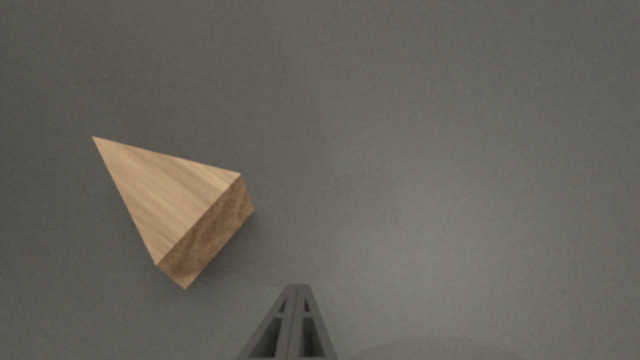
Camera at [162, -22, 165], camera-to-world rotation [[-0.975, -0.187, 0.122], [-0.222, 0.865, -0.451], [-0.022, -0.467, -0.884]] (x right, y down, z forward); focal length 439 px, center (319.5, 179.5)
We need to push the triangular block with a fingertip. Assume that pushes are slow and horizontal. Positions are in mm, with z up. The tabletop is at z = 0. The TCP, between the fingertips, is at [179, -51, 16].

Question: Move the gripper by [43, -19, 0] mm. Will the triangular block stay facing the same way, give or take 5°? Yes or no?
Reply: Yes

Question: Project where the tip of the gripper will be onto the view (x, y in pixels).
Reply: [197, 225]

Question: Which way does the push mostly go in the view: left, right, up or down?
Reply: left

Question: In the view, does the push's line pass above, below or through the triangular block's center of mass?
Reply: Through it

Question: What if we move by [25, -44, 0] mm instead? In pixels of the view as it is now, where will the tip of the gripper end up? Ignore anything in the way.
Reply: [263, 177]

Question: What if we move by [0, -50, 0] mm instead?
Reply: [330, 175]
